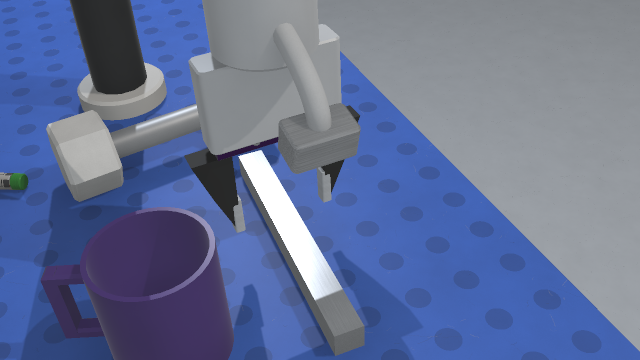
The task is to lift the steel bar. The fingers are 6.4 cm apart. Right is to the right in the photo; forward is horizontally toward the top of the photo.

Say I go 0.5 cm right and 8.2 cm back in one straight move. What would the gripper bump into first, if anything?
The mug
